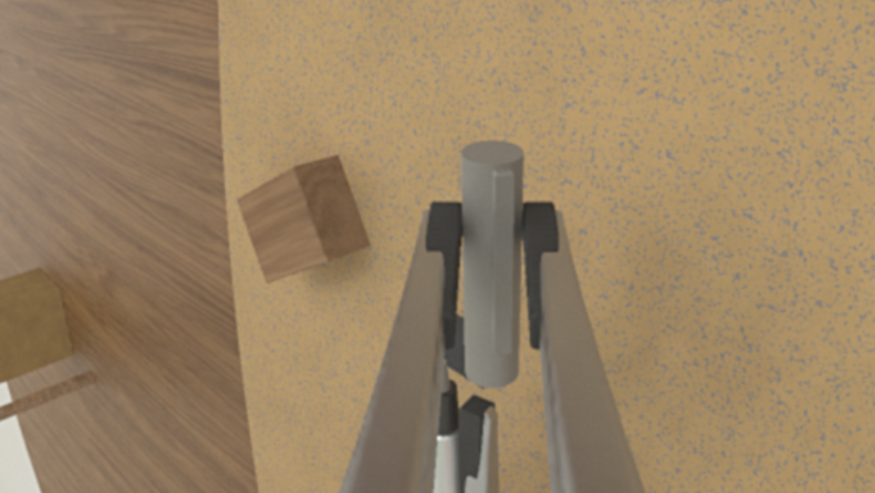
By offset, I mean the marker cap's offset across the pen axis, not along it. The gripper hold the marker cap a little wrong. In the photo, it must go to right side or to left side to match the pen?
Left side
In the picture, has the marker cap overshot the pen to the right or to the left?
It has overshot to the right.
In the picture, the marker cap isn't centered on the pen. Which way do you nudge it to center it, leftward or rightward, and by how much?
Leftward, 11.8 mm
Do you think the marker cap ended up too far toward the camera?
Yes
